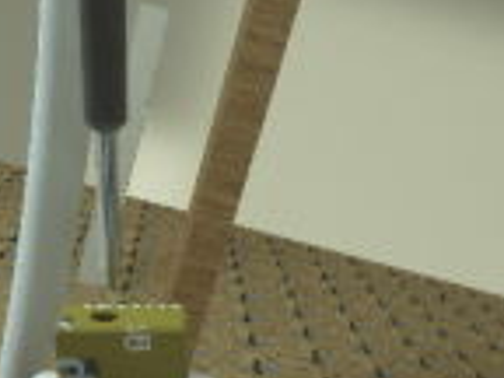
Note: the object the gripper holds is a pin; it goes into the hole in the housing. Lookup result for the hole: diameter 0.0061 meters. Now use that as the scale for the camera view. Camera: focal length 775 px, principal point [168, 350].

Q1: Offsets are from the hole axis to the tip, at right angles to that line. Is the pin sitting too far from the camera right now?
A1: Yes

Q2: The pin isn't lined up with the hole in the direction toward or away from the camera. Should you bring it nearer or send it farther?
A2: Nearer

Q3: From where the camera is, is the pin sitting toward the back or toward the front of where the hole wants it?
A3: back

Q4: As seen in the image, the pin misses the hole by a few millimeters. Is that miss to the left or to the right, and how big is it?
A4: To the right, 1.3 mm
